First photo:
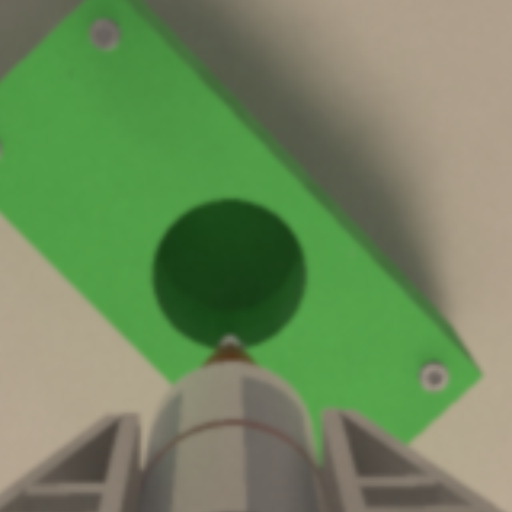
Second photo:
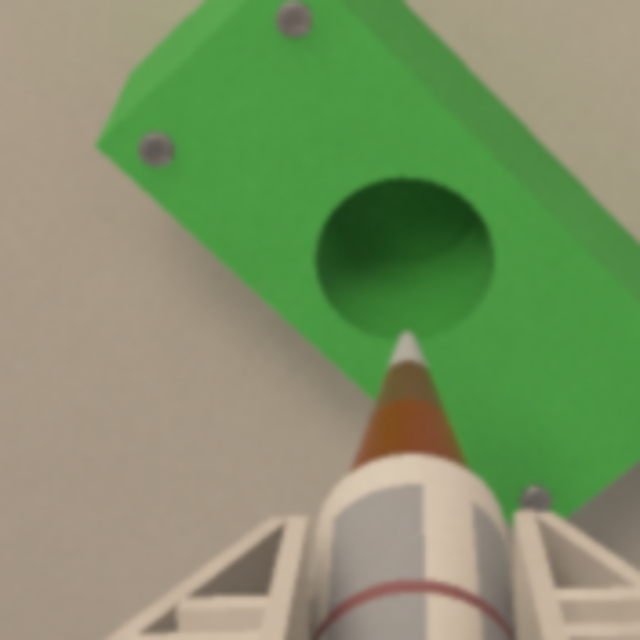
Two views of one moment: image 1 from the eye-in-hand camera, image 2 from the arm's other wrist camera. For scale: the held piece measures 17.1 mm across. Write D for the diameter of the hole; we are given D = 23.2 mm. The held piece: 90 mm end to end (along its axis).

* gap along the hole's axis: 28.1 mm
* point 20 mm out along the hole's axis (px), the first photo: [230, 306]
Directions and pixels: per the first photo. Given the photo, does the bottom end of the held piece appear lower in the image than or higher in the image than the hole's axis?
lower
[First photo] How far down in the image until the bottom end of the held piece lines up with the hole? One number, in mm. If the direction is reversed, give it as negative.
-2.8
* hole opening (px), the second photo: [405, 261]
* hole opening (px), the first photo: [229, 275]
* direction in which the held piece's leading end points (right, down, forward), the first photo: [-0.03, -0.15, 0.99]
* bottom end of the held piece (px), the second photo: [407, 339]
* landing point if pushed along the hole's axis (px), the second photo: [405, 241]
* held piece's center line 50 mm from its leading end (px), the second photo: [412, 603]
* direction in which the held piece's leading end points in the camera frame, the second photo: [-0.03, -0.40, 0.91]
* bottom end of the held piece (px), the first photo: [229, 342]
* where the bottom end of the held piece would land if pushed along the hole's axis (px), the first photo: [228, 293]
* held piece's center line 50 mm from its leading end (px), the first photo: [231, 476]
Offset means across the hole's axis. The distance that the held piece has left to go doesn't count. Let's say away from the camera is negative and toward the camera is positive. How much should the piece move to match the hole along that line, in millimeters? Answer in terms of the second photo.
-2.8 mm
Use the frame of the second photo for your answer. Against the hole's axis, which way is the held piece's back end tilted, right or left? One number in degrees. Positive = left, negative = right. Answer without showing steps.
0
